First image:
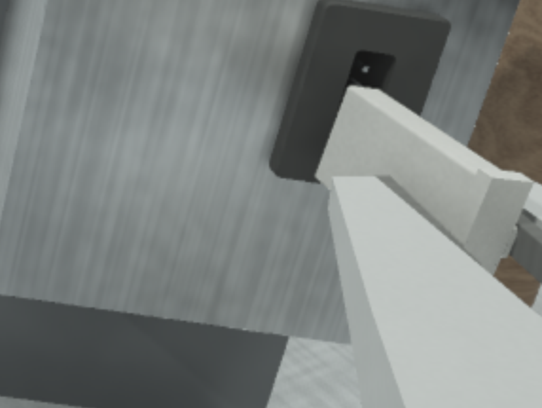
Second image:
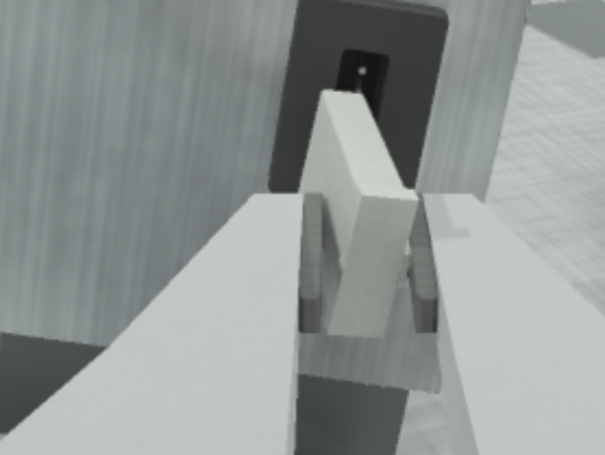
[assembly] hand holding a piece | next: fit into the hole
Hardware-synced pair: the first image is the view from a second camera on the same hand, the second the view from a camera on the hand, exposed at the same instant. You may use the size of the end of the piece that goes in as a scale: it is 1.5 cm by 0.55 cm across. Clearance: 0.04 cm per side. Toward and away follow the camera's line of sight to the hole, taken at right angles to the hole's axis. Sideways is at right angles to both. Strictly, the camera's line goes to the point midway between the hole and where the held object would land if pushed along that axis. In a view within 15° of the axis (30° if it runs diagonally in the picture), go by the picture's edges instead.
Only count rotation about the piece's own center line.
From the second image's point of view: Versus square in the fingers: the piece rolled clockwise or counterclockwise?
Clockwise

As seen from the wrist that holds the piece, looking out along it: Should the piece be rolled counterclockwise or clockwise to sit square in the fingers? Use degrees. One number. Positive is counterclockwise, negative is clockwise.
+12.3

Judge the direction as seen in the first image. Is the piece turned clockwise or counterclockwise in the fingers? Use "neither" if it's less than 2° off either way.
Clockwise

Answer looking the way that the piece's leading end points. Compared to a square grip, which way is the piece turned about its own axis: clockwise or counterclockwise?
Clockwise
